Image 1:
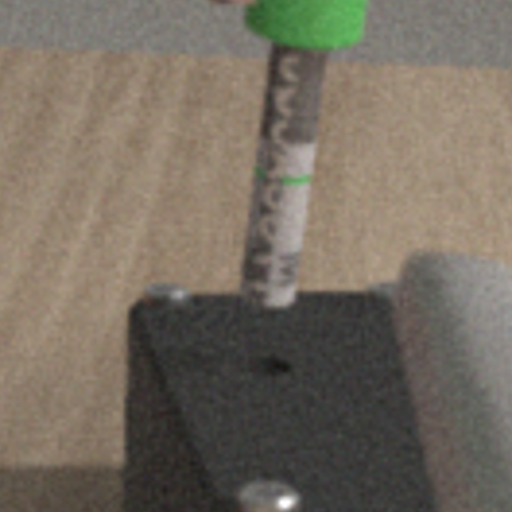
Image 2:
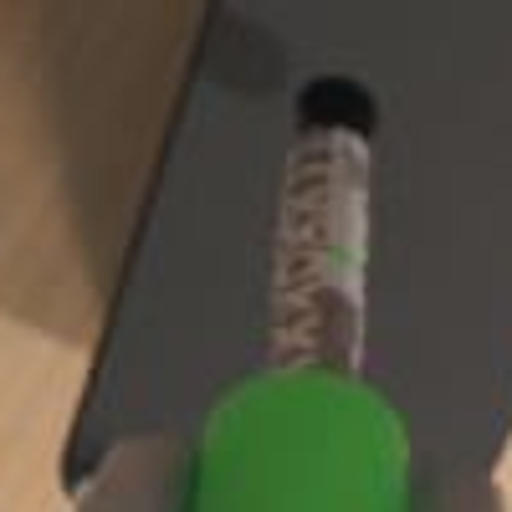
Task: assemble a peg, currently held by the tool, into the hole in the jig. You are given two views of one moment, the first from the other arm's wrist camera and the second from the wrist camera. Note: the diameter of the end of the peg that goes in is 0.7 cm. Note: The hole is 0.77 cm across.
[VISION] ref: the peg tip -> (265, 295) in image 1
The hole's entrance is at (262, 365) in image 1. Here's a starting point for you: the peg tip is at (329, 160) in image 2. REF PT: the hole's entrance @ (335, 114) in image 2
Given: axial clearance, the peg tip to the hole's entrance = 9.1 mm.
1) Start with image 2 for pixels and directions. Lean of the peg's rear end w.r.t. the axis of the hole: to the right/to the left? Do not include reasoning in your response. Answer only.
right
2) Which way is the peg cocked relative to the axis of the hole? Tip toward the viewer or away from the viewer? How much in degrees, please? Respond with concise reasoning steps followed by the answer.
Tip at (329, 160)
30 mm back along its center line: (309, 398)
If it were straight, that would be at (299, 350)
The difference has a component of 48.1 px away from the viewer
At about 11.32 px/mm, that's 48.1 / 11.32 = 4.2 mm
Its rear end leans asin(4.2 / 30) = 8° that way, so its tip points toward the viewer
So: toward, 8 deg
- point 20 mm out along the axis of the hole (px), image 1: (268, 209)
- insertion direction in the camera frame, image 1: [-0.03, 0.99, 0.16]
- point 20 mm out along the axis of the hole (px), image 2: (318, 223)
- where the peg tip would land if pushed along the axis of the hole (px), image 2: (336, 114)
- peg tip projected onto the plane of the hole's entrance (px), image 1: (263, 365)
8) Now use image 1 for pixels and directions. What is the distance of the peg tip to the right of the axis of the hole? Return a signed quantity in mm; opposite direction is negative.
+0.1
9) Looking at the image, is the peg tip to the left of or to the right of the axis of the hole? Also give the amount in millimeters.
right, 0.1 mm
